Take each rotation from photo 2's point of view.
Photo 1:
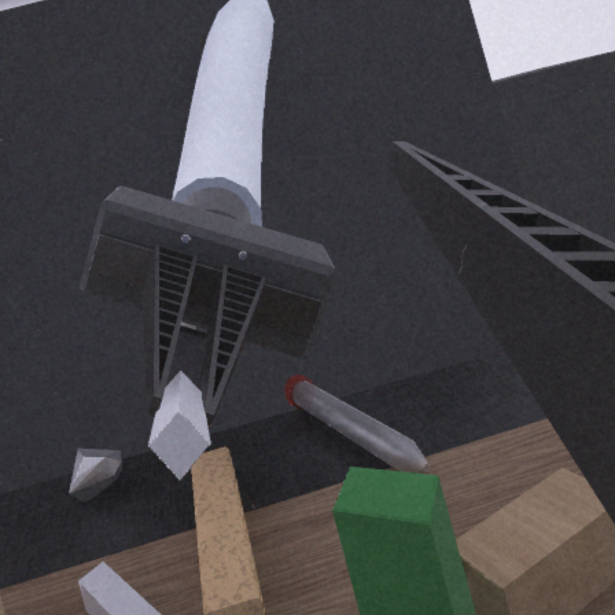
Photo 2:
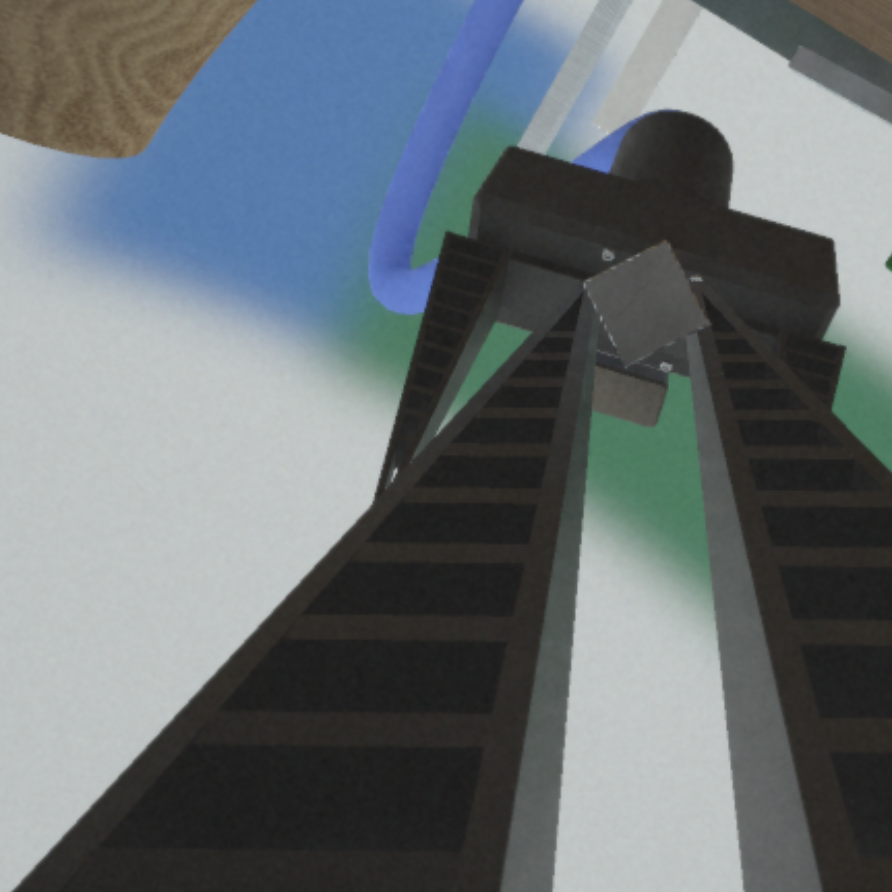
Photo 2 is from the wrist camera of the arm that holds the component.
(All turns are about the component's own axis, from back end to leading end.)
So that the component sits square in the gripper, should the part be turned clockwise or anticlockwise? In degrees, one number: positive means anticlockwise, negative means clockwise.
-27.3
